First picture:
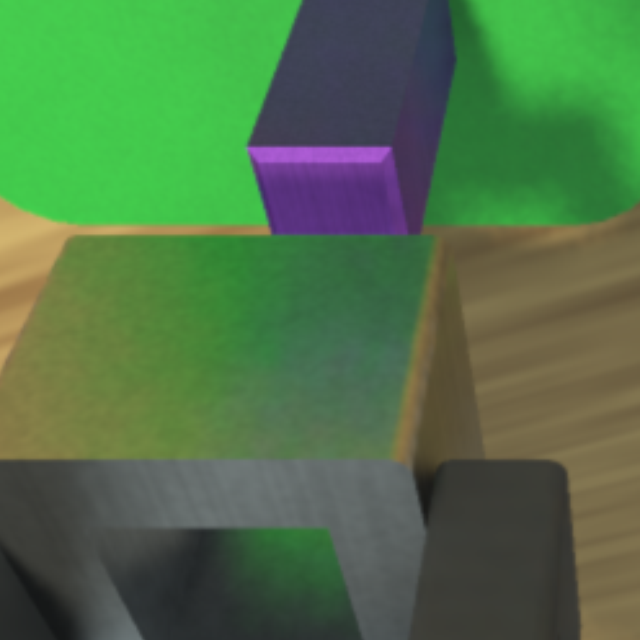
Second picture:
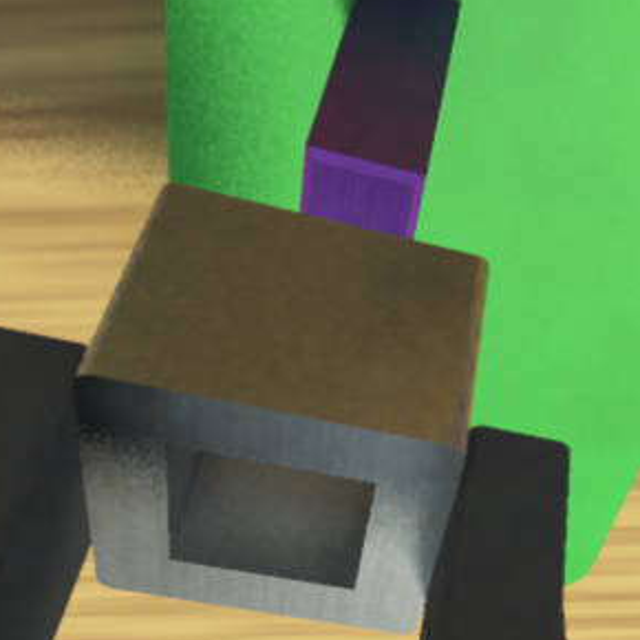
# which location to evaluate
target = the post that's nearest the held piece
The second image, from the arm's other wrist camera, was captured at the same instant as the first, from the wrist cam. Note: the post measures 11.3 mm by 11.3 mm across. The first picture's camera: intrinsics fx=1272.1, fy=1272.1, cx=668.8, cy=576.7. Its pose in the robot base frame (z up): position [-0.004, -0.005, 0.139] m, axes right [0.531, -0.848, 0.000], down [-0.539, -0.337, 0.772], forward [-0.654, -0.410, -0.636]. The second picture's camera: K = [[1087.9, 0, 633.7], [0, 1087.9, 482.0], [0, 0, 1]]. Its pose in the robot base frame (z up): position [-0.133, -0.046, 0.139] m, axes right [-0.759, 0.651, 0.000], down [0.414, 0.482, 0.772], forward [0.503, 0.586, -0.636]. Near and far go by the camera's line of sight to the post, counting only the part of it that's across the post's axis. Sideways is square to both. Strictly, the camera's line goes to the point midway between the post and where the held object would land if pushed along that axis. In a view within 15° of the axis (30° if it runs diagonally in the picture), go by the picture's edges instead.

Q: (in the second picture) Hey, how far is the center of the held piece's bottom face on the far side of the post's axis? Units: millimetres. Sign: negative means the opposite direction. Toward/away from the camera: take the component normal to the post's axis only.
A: -1.1
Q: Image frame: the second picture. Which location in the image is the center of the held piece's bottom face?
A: (319, 333)
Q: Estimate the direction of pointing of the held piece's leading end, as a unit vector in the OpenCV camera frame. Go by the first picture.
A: [0.00, -0.77, 0.64]
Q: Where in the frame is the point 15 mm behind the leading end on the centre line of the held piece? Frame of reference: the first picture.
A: (256, 536)
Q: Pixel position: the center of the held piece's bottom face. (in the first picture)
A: (299, 380)
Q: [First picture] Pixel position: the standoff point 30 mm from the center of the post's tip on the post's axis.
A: (254, 484)
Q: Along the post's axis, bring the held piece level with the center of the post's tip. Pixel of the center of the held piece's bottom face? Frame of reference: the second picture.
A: (354, 202)
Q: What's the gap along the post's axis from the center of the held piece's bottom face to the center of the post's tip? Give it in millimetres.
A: 18.5 mm
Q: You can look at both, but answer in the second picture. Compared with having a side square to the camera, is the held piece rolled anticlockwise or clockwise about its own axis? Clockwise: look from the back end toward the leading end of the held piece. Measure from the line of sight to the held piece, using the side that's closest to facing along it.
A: anticlockwise
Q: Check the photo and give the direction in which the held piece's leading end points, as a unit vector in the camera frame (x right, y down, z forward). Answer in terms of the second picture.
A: [0.00, -0.77, 0.64]
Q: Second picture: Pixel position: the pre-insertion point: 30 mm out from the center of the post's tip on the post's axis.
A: (297, 443)
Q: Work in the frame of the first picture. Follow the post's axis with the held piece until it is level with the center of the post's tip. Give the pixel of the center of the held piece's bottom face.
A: (341, 227)
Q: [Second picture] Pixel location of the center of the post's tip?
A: (358, 213)
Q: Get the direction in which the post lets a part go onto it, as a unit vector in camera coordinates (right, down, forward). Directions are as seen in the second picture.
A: [0.00, -0.77, 0.64]
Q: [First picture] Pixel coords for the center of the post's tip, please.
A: (331, 215)
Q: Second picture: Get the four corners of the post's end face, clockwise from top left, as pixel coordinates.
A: (311, 160), (414, 186), (400, 262), (304, 239)
